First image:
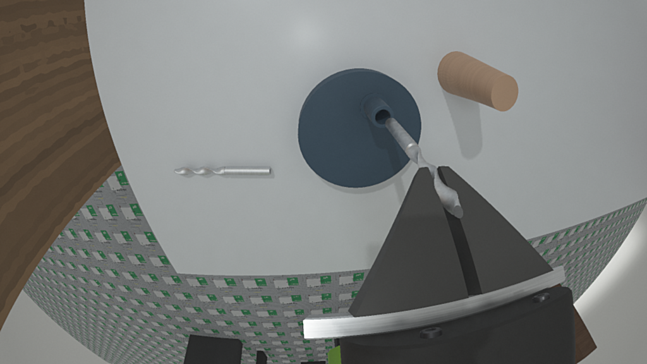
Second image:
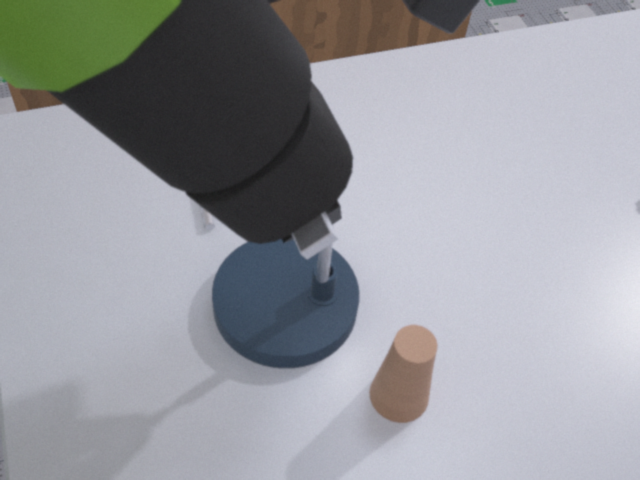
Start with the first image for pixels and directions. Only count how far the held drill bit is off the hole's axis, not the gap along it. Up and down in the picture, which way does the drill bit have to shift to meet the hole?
Up

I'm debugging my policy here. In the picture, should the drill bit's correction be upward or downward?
Upward

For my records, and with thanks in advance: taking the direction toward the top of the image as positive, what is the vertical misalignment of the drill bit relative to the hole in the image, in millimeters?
-3.0 mm

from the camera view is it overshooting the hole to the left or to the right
to the right
